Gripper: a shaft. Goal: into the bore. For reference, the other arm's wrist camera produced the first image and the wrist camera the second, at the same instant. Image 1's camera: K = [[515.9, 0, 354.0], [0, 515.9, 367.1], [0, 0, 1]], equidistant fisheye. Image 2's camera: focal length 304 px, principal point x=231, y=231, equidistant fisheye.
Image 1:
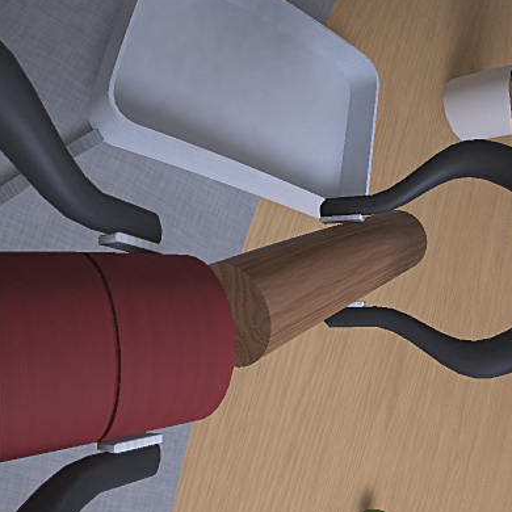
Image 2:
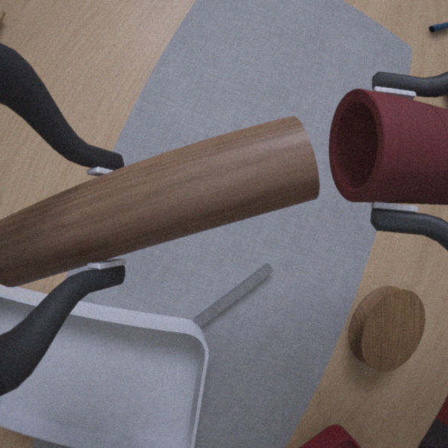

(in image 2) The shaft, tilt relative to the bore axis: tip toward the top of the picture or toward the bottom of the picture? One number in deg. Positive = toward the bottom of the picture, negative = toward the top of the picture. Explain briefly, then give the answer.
Tip at x=303, y=157
50 mm back along its center line: x=141, y=205
If it were straight, that would be at x=129, y=157
The difference has a component of 50.1 px toward the bottom of the picture
At about 3.42 px/mm, that's 50.1 / 3.42 = 14.6 mm
Its rear end leans asin(14.6 / 50) = 17° that way, so its tip points toward the top of the picture
Final answer: -17
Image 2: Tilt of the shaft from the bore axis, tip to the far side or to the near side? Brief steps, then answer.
If it were straight, the shaft would be seen about 70° from end-on
It's seen about 76° from end-on
Its rear end leans 76 - 70 = 6° to the far side, so its tip points to the near side
Final answer: Near side
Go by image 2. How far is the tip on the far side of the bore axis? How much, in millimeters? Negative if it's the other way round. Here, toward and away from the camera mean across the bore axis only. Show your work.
Image 2: tip at x=303, y=157, bore at x=351, y=144
Image 1: tip at x=226, y=316, bore at x=183, y=338
Let g be the gap along the axis, d the offset away from image 2's camera, and s the offset downward in image 2
s ≈ 4.9 mm
In image 2 it looks 14.0 mm out along the axis: 0.87 g + 0.49 d - 0.01 s = 14.0
In image 1 it looks 10.3 mm out along the axis: 0.83 g - 0.55 d - 0.12 s = 10.3
Solving: g = 14.8 mm, d = 2.5 mm
Final answer: +2.5
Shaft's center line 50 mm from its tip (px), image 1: x=328, y=269
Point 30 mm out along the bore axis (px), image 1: x=283, y=330
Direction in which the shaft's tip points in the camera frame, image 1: [-0.43, 0.37, -0.82]
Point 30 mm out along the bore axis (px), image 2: x=254, y=138
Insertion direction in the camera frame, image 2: [0.99, -0.02, 0.12]
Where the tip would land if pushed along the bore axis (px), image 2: x=347, y=160
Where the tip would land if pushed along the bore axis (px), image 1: x=173, y=319
